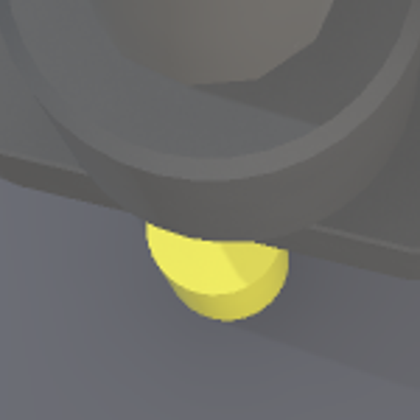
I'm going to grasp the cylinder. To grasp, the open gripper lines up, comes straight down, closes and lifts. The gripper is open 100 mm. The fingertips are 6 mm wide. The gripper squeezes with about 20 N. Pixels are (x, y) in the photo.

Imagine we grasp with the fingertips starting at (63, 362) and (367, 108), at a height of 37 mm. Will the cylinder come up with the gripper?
Yes
